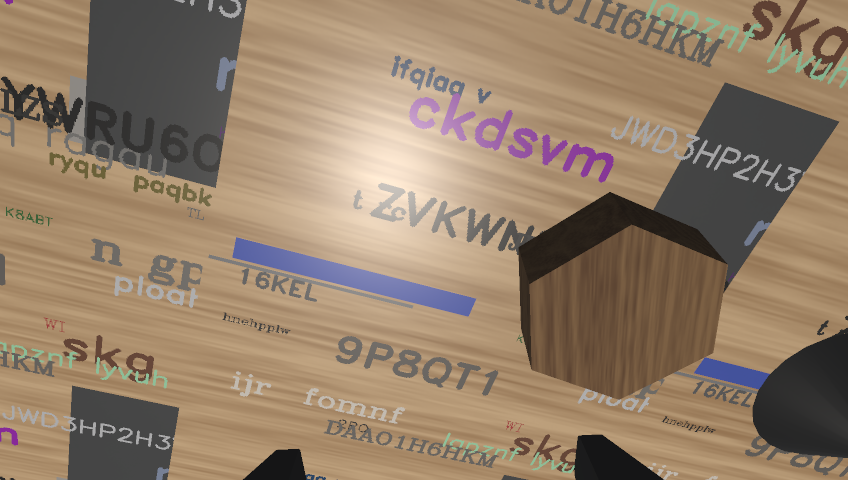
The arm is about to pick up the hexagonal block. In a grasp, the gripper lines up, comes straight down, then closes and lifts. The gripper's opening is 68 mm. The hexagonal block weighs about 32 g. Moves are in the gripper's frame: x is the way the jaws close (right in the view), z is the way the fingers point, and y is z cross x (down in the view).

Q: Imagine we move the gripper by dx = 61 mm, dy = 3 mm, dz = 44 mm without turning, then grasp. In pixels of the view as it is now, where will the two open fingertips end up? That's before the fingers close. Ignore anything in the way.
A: (520, 350) and (737, 339)

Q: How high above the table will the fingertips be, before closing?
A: 13 mm

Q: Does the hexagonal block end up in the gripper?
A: Yes.
